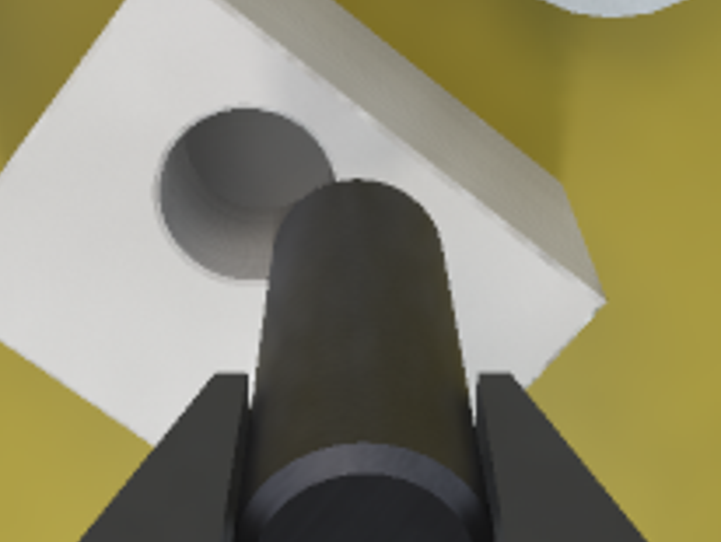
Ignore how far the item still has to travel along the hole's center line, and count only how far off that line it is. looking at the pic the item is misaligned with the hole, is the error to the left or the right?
to the right

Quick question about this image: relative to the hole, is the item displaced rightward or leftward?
It's displaced rightward.

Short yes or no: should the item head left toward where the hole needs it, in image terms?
Yes
